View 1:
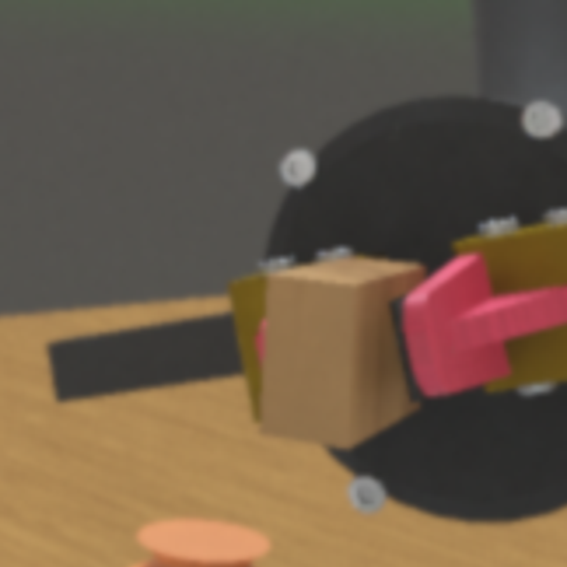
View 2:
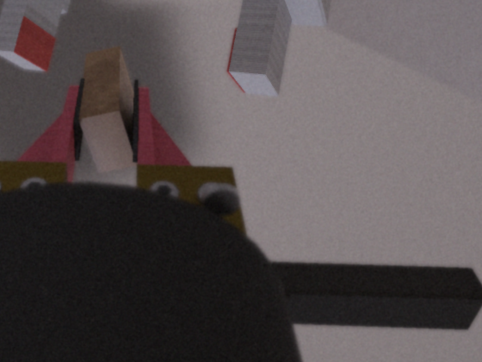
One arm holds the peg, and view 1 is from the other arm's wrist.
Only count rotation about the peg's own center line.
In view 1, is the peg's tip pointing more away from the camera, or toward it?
toward

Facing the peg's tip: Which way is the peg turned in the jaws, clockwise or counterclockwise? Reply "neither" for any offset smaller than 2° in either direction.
clockwise

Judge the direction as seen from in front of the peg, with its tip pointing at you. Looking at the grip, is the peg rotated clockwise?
yes

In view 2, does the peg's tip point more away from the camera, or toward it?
away
